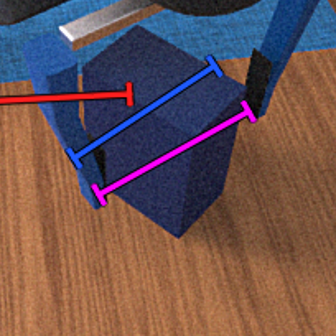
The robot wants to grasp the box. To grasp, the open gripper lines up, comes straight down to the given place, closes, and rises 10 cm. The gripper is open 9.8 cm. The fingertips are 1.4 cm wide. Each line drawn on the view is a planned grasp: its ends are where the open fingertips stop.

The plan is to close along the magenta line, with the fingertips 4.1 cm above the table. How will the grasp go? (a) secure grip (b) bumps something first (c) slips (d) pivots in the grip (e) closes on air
a
